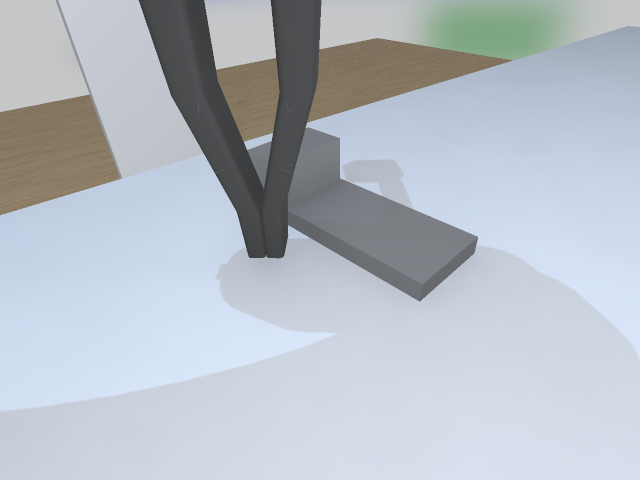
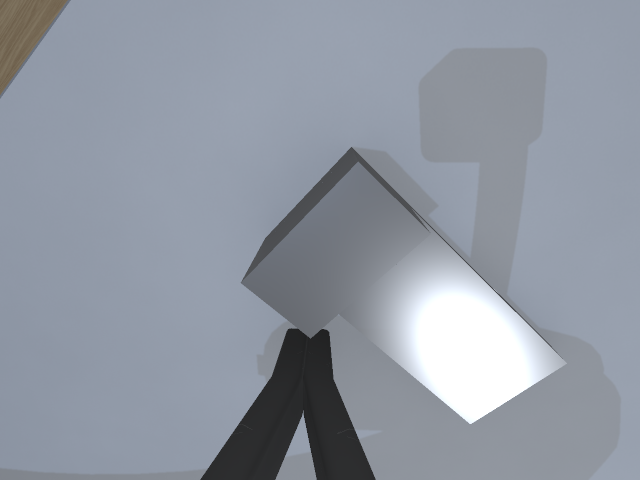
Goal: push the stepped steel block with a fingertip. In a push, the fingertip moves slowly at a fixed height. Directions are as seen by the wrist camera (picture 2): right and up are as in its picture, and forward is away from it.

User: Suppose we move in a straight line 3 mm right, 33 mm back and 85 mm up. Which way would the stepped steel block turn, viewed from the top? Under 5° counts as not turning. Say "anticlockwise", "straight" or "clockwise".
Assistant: clockwise

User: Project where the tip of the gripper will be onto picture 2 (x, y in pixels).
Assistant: (313, 139)

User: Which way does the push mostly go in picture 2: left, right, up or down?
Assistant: up
